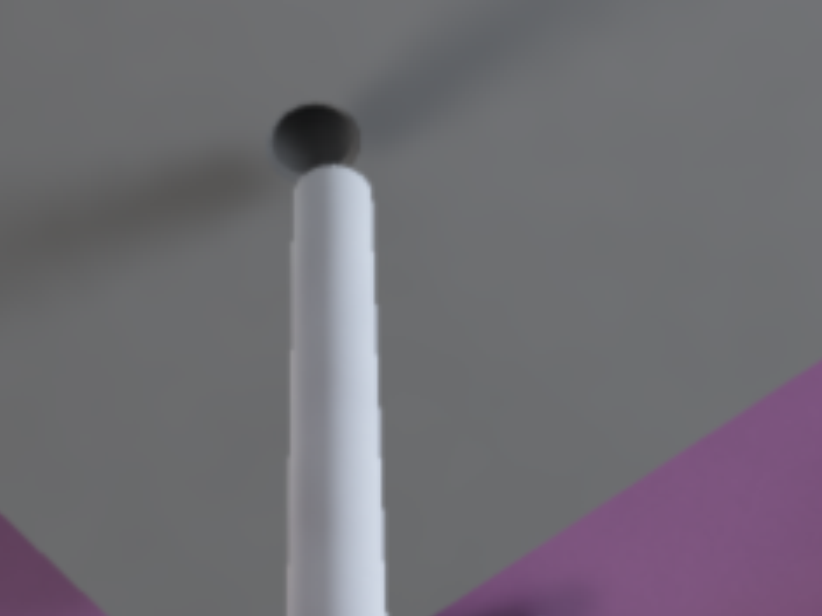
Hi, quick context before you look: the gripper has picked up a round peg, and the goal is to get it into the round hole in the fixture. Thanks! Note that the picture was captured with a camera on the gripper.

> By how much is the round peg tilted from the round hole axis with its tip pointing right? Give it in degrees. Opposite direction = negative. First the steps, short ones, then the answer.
Tip at [332, 192]
30 mm back along its center line: [335, 559]
If it were straight, that would be at [402, 522]
The difference has a component of 73.5 px left
At about 18.9 px/mm, that's 73.5 / 18.9 = 3.9 mm
Its tail end leans asin(3.9 / 30) = 7° that way, so its tip points right
=> 7
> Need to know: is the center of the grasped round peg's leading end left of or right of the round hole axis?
right
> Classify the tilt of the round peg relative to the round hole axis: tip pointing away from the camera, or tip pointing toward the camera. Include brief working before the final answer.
If it were straight, the round peg would be seen about 35° from end-on
It's seen about 39° from end-on
Its tail end leans 39 - 35 = 4° away from the camera, so its tip points toward the camera
=> toward
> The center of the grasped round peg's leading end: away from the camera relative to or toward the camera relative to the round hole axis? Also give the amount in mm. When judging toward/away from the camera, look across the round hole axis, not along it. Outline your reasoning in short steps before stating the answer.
Tip at [332, 192], round hole at [313, 143]
Gap along the axis ≈ 4.0 mm
Pushed straight in, it lands at [325, 157]
Its miss has a component of 15.8 px away from the camera
Scale that way ≈ 12.75 px/mm
Offset = 15.8 / 12.75 = 1.2 mm
=> away, 1.2 mm
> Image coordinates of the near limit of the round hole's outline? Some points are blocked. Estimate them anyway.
[305, 109]
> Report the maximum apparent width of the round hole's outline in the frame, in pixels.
82 px
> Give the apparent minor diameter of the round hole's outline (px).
70 px
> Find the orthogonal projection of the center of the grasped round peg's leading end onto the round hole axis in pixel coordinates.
[320, 178]
